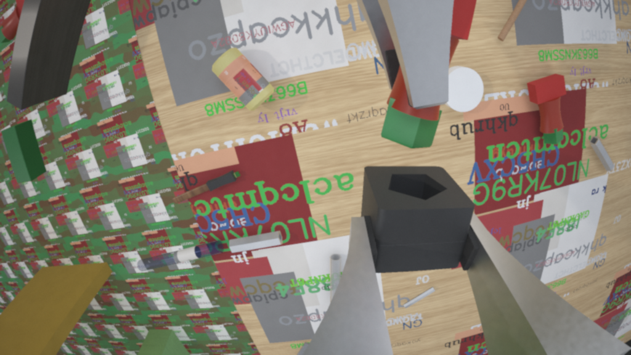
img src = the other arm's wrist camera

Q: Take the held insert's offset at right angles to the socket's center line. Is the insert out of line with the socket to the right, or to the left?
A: left
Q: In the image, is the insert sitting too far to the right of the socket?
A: No
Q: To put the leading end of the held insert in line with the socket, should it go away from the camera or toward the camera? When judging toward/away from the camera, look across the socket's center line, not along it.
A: Toward
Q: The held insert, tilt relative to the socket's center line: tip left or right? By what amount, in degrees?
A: Left, 10°
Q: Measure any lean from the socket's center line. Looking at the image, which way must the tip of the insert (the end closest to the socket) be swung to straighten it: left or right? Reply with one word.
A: right
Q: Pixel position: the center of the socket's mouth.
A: (415, 184)
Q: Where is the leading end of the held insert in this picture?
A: (404, 139)
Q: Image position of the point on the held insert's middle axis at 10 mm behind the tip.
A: (411, 114)
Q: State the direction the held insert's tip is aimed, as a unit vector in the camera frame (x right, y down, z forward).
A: [-0.18, 0.89, 0.41]
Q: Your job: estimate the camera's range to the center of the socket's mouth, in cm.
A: 11.1 cm
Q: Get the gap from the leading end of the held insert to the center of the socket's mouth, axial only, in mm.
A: 10 mm
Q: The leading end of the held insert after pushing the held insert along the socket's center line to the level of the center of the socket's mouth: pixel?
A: (401, 164)
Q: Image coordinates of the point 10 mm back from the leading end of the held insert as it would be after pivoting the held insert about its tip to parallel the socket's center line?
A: (406, 113)
